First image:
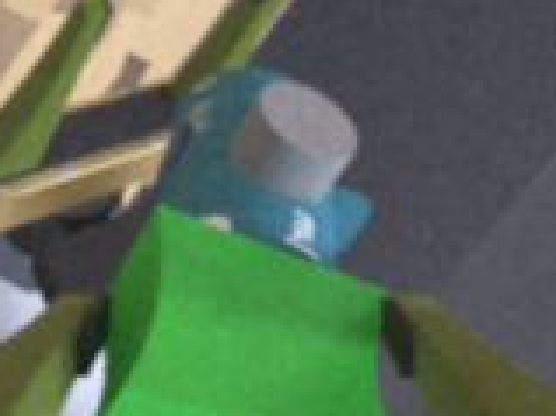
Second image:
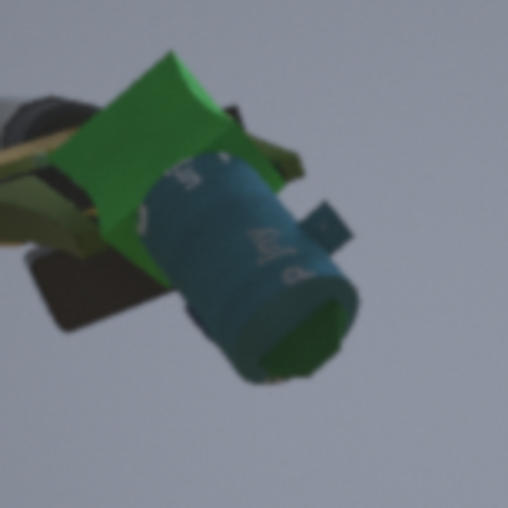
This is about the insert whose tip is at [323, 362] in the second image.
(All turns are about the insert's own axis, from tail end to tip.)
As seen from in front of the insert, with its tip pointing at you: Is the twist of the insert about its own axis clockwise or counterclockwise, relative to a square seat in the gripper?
Counterclockwise
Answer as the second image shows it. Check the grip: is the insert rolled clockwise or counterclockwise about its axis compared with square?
Counterclockwise
